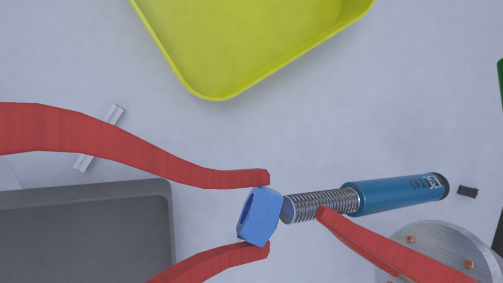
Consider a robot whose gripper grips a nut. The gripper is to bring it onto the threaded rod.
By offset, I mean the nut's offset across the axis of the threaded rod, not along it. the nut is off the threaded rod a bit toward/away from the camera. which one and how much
toward, 2 mm
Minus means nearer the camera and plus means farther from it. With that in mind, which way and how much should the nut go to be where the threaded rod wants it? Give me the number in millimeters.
+2 mm
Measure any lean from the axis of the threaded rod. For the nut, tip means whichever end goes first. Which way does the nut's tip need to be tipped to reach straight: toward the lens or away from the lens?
Away from the lens, by 19°.
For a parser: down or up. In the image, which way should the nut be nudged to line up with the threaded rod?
up
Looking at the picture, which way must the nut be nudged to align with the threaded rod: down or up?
Up
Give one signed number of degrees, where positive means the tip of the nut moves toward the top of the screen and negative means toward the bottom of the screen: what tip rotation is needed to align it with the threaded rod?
30
